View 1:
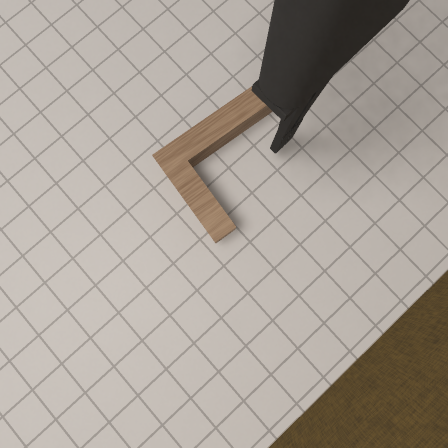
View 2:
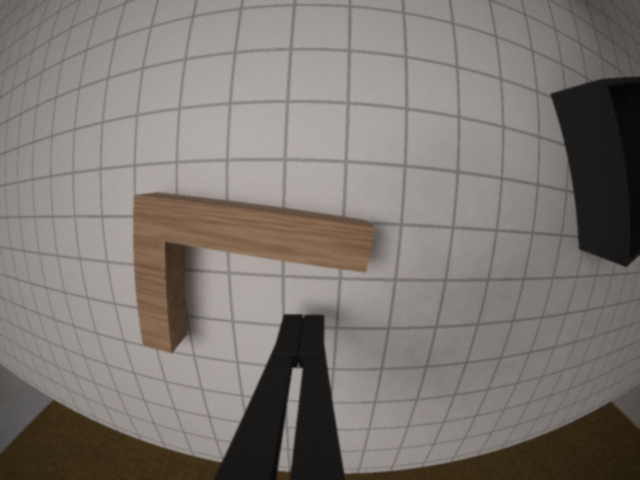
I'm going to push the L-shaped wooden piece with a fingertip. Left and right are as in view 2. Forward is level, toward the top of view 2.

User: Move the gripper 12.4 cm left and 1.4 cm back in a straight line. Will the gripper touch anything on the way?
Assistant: Yes
